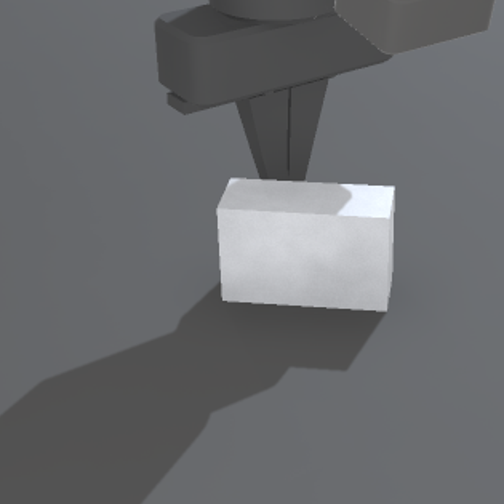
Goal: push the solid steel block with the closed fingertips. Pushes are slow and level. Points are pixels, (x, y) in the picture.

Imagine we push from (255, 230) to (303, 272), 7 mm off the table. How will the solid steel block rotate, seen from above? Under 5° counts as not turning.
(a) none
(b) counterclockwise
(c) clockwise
b
